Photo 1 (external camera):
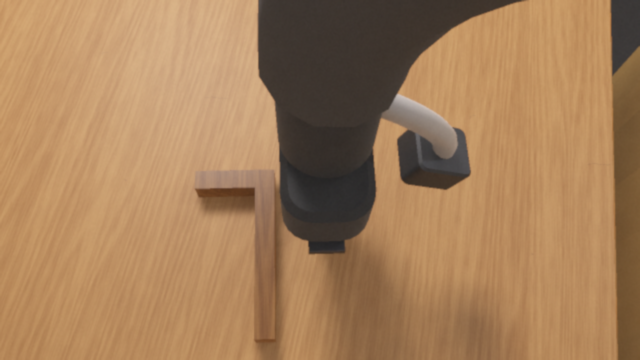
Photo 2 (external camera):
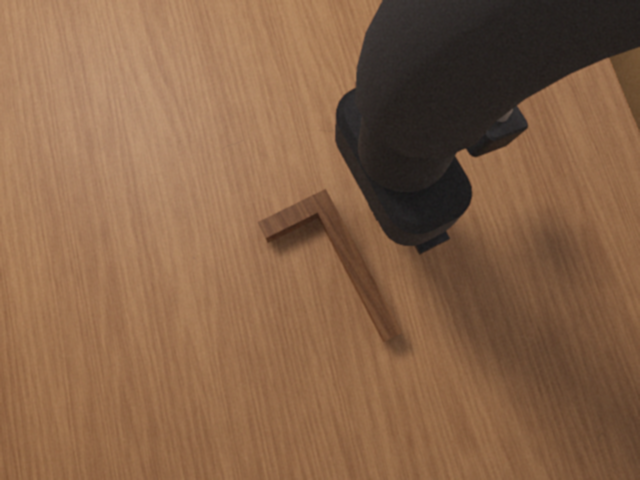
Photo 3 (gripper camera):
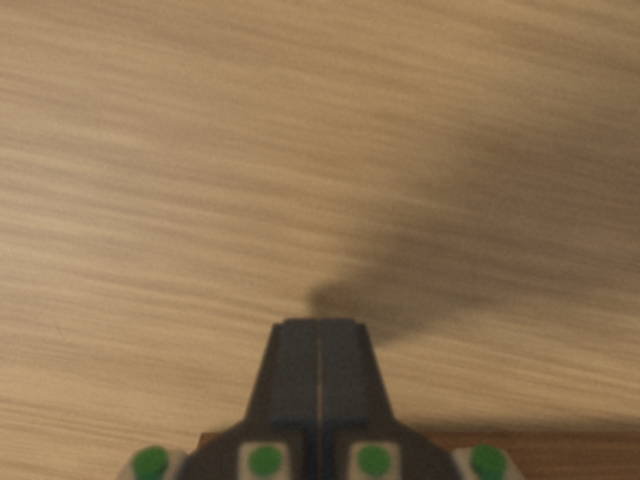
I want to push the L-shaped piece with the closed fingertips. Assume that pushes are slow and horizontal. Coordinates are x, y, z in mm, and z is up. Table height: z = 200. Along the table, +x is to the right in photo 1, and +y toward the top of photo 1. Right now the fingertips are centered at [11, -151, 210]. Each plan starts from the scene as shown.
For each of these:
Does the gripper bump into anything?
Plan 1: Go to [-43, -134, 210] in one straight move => Yes.
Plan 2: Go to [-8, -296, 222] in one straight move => No.
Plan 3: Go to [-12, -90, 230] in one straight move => No.
